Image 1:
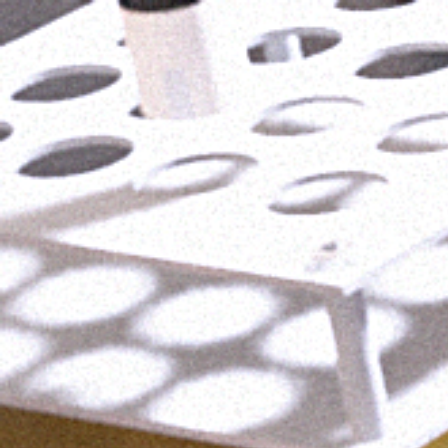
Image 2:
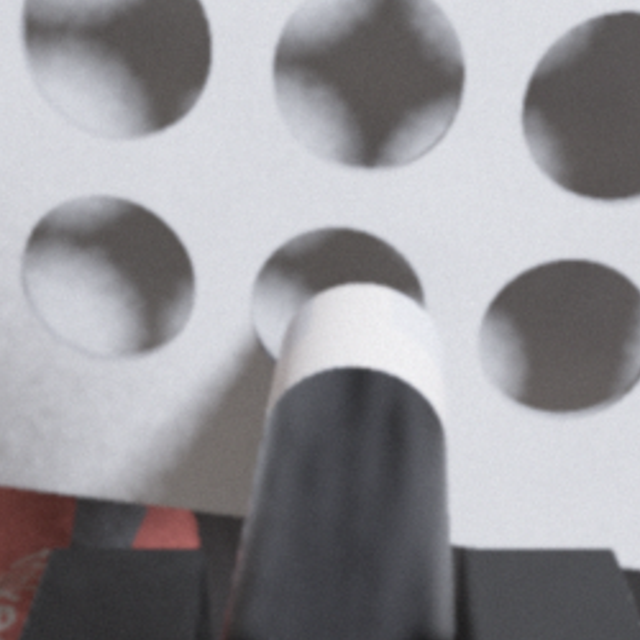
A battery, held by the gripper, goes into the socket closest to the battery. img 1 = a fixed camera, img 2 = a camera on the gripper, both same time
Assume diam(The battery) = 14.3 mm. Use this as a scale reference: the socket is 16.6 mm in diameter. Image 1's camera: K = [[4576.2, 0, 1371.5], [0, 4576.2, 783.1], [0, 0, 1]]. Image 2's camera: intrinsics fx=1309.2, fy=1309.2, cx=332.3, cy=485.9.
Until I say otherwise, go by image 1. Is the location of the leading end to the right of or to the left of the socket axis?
Right
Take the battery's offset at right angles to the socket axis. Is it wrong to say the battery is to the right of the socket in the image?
No
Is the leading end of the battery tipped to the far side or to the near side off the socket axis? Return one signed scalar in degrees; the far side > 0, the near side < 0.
1.3
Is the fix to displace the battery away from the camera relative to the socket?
Yes
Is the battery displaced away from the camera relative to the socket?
No
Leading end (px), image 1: x=198, y=103
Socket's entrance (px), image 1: x=198, y=174
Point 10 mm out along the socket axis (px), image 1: x=182, y=101
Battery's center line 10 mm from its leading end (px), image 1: x=181, y=30
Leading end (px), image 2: x=361, y=359
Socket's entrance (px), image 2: x=337, y=311
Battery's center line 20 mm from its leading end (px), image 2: x=351, y=480
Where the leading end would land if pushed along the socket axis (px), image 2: x=365, y=314
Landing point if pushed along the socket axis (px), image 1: x=213, y=176
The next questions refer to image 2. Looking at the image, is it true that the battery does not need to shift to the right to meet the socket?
Yes
